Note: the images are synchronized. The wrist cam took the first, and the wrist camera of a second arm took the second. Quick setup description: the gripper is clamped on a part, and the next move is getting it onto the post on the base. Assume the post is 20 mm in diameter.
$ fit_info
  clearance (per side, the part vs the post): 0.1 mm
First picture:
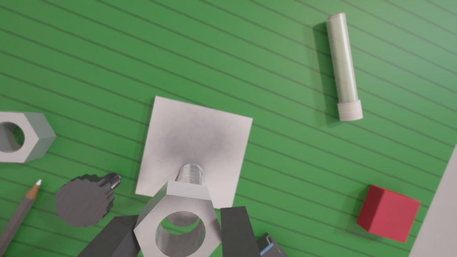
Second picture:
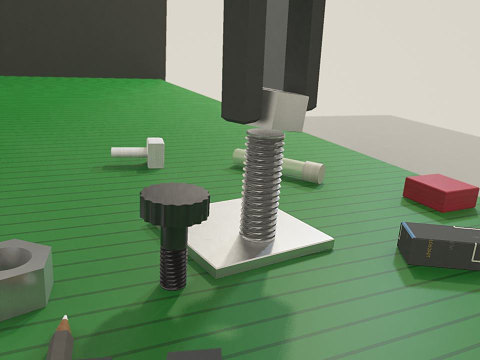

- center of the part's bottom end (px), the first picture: (180, 214)
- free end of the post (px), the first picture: (183, 209)
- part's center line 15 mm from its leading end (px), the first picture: (180, 232)
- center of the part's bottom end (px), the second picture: (266, 125)
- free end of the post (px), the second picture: (265, 132)
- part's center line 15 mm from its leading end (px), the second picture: (271, 94)
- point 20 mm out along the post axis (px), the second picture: (269, 90)
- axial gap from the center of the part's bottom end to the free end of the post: 3.7 mm
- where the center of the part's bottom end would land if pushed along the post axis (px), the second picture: (265, 132)
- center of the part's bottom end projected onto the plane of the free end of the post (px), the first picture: (181, 211)
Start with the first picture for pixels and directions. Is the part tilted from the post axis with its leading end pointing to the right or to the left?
left
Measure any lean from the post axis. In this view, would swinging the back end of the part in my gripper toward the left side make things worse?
No
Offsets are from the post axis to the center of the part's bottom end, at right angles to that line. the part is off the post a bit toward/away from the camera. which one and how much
away, 1.0 mm
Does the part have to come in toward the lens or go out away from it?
in
